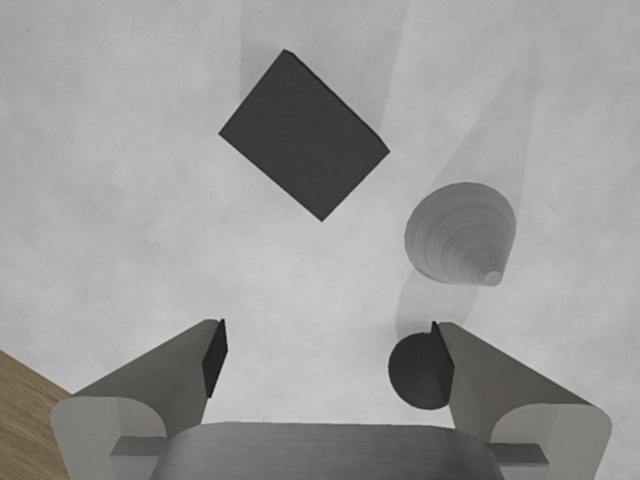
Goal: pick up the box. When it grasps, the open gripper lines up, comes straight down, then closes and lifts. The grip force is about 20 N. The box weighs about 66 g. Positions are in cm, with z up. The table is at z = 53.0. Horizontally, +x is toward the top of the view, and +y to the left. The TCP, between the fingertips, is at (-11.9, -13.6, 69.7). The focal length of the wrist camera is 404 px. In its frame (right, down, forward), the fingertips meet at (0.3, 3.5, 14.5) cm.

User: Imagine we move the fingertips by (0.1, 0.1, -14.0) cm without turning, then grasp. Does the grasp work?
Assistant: No
